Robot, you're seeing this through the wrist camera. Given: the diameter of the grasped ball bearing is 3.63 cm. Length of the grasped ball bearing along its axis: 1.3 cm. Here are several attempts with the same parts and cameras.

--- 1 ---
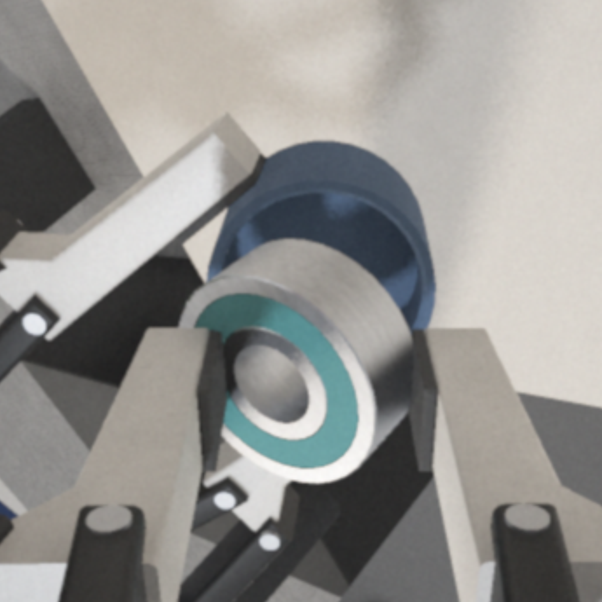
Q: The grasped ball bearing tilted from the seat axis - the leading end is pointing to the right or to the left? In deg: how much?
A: 30° right
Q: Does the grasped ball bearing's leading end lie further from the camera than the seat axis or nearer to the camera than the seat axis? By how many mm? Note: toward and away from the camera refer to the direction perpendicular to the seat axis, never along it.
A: 0.2 mm nearer
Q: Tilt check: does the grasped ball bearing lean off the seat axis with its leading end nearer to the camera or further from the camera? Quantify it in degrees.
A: 10° nearer
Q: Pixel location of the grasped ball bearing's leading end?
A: [317, 344]
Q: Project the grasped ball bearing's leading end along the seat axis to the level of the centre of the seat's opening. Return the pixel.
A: [320, 293]
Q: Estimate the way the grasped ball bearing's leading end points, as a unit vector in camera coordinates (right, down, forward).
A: [0.53, -0.53, 0.67]

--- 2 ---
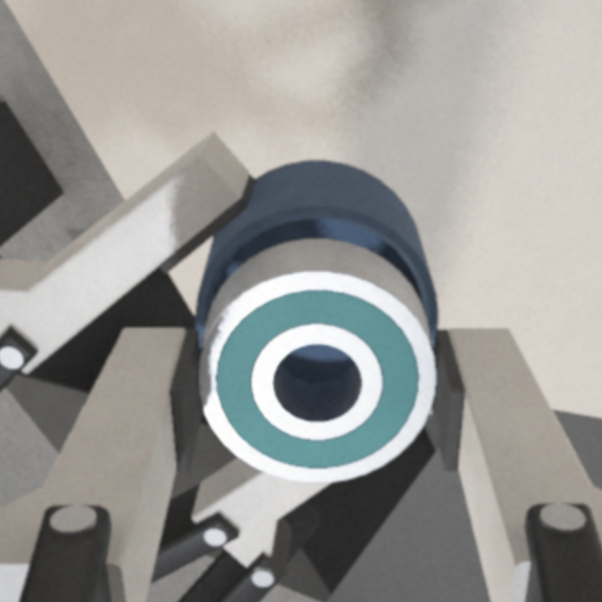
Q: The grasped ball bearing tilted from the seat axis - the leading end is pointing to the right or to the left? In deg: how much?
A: 0°
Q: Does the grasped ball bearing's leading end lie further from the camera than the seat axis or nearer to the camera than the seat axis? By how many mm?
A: 0.1 mm nearer
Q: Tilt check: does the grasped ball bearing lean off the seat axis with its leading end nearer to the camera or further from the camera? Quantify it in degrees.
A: 0°
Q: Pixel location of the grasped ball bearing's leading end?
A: [317, 345]
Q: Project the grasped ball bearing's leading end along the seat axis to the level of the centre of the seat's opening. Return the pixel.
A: [316, 323]
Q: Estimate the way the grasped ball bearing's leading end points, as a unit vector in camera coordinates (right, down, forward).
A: [-0.01, -0.52, 0.86]

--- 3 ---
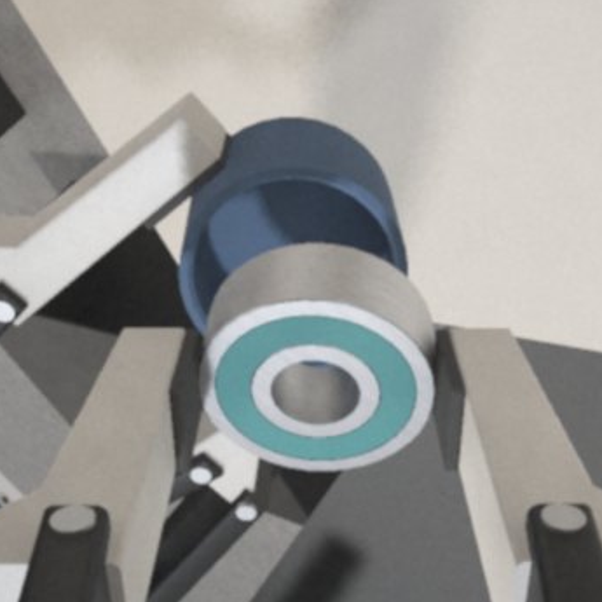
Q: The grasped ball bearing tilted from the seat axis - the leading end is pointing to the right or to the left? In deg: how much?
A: 6° right
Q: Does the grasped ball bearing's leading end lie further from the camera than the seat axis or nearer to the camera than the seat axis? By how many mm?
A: 0.7 mm nearer
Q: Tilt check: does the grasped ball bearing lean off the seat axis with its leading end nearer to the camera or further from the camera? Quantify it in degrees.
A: 11° nearer
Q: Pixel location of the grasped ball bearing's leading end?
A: [320, 336]
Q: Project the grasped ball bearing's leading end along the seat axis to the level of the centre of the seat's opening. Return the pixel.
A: [315, 274]
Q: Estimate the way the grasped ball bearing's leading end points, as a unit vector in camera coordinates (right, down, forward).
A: [0.06, -0.73, 0.69]
